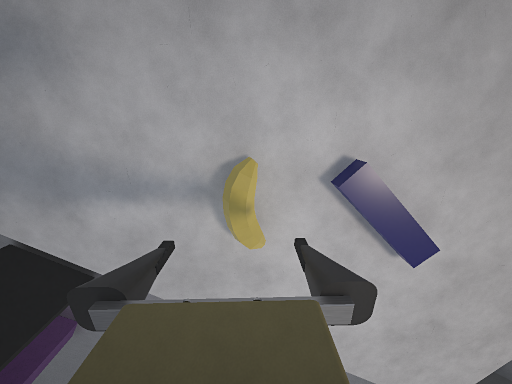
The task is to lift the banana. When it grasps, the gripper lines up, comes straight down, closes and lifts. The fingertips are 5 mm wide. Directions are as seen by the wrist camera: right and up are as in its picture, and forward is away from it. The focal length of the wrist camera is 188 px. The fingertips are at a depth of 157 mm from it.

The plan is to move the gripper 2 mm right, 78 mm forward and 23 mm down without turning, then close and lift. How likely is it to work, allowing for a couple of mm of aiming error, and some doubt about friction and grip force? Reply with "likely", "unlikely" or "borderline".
borderline

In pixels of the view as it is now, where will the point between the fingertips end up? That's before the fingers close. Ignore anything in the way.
(243, 244)

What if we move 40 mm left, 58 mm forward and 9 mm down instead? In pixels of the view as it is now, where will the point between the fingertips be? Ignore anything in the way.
(205, 236)

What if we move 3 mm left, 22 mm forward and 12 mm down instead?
(234, 249)
